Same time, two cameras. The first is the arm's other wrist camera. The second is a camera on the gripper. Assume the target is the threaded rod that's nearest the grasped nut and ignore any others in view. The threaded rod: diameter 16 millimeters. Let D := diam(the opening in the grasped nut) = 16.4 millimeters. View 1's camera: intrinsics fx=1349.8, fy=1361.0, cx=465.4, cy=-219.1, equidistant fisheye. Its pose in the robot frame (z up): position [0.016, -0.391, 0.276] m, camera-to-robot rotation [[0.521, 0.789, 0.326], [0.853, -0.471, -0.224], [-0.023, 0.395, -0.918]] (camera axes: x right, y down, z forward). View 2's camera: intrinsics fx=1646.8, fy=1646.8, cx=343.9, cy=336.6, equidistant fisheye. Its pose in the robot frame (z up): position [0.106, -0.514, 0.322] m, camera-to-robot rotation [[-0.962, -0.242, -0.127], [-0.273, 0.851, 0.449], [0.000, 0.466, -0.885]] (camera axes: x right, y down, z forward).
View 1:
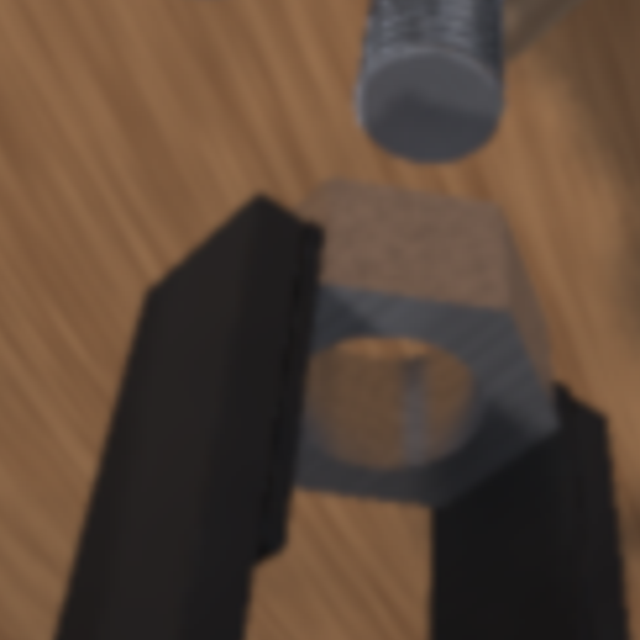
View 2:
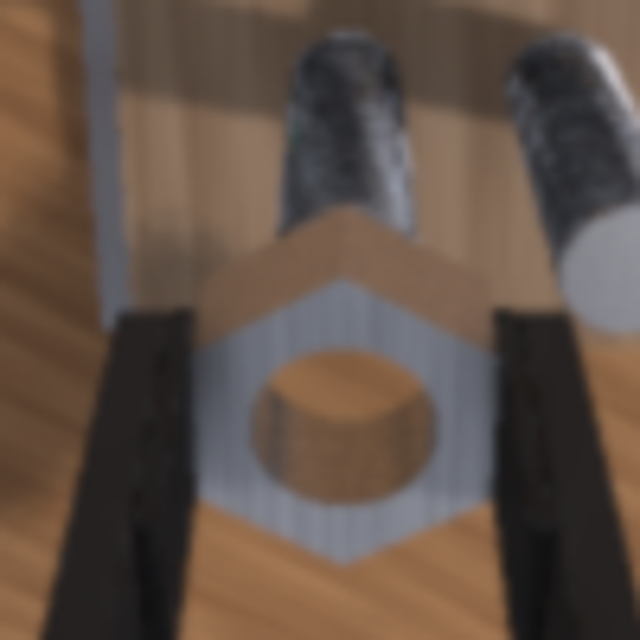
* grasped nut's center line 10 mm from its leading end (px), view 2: (344, 406)
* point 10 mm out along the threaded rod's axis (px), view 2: (346, 315)
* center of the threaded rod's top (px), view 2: (346, 272)
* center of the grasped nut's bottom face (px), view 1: (387, 295)
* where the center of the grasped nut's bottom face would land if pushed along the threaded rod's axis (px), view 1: (403, 132)
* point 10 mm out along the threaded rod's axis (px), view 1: (423, 172)
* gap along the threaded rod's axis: 24 mm
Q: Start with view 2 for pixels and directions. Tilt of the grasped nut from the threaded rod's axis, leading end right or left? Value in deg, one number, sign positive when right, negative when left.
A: 1
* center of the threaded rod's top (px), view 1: (428, 110)
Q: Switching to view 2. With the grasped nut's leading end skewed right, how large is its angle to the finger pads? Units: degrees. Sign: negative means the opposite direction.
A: 1
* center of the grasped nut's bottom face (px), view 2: (346, 346)
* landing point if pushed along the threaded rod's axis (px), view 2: (345, 238)
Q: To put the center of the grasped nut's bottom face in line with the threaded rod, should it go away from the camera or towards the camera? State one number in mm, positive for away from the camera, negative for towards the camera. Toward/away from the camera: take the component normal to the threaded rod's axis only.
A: 4
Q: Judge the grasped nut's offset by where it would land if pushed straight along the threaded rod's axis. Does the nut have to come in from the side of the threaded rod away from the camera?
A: No
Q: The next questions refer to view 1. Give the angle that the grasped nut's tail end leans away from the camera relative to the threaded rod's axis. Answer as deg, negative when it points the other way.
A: -2
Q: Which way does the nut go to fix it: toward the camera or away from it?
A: Toward the camera, 3 mm.
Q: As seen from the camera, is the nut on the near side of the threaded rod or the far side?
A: far
